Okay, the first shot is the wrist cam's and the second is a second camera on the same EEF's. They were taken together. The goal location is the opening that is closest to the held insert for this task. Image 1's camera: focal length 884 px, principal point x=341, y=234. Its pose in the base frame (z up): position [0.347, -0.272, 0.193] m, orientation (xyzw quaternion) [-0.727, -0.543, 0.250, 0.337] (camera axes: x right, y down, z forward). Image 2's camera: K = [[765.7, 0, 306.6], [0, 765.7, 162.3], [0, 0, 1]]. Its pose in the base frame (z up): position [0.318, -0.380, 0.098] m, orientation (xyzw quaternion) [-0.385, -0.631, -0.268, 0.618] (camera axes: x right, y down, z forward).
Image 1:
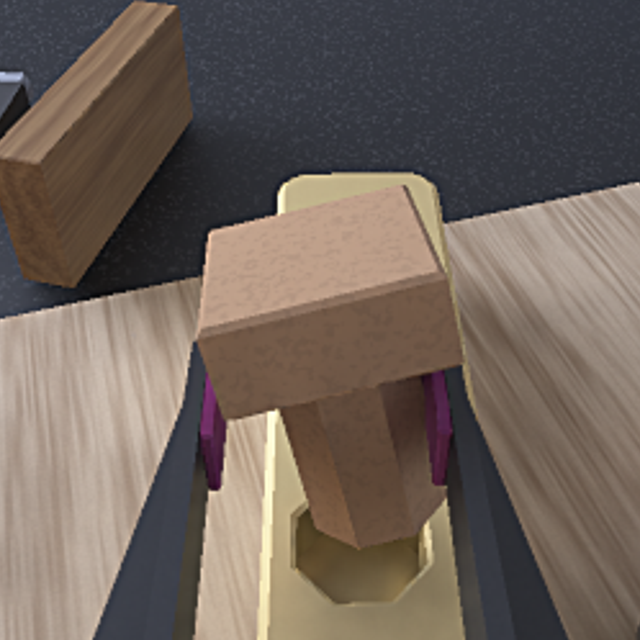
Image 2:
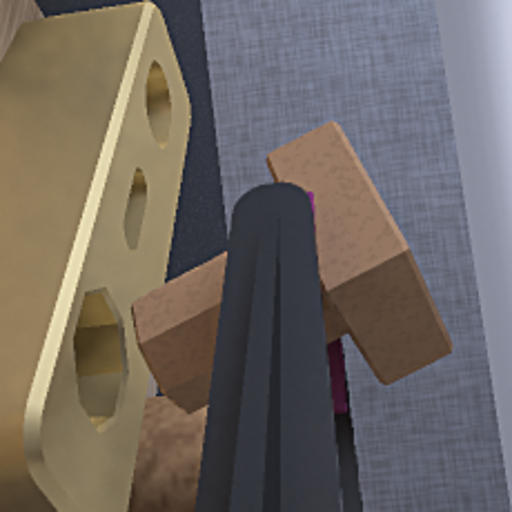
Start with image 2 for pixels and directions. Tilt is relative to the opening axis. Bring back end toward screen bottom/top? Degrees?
Toward screen bottom, 20°

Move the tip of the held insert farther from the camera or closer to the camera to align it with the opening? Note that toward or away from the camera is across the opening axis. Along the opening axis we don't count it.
Closer
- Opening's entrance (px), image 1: x=360, y=537
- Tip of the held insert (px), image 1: x=379, y=498
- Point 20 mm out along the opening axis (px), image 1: x=362, y=476
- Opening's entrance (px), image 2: x=103, y=357
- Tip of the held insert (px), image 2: x=162, y=354
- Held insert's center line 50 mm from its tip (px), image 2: x=385, y=239
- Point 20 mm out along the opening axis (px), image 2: x=202, y=345
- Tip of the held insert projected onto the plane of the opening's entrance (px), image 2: x=110, y=360
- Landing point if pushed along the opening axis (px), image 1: x=377, y=530
